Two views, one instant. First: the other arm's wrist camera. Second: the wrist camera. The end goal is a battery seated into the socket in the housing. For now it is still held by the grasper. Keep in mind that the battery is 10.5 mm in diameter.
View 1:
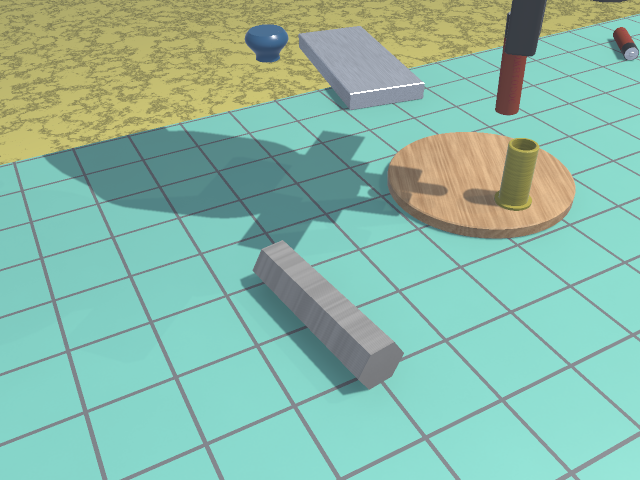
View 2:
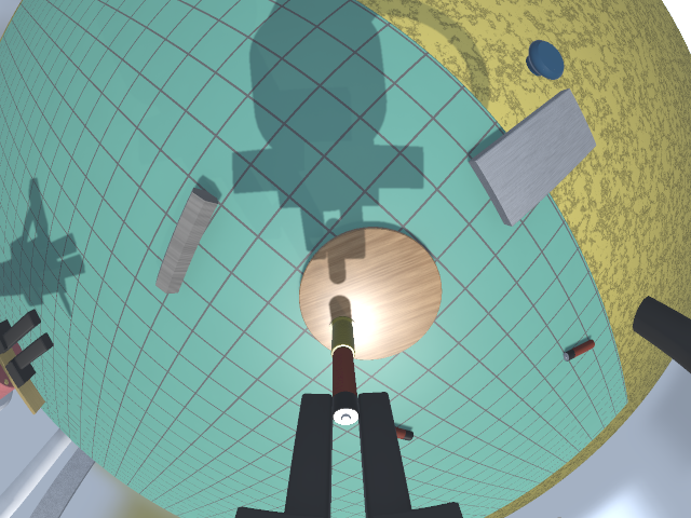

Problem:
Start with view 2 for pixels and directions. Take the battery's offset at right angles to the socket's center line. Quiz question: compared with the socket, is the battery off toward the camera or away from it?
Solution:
Toward it
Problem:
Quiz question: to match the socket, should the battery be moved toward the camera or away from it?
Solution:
Away from it
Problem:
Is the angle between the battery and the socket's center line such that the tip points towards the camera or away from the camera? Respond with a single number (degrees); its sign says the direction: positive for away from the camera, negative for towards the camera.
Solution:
2
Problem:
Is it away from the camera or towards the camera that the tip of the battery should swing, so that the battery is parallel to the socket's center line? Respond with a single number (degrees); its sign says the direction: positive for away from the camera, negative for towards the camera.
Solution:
-2
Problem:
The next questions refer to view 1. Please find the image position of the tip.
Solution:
(506, 111)
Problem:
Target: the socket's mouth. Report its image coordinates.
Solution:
(523, 144)
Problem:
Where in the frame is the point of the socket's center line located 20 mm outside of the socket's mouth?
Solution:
(531, 105)
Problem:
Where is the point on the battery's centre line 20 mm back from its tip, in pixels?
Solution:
(512, 68)
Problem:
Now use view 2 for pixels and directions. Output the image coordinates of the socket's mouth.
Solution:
(343, 354)
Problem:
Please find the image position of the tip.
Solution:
(342, 355)
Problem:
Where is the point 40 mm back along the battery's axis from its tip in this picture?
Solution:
(345, 410)
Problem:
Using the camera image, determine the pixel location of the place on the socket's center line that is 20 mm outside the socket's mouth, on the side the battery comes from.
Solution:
(343, 375)
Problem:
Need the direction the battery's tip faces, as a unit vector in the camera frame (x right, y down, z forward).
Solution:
[-0.03, -0.24, 0.97]
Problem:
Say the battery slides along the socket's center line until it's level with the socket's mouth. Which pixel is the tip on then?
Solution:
(342, 339)
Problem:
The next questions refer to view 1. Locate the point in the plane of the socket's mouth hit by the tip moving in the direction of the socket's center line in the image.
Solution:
(501, 141)
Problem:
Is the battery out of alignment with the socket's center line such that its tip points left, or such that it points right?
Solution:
Right
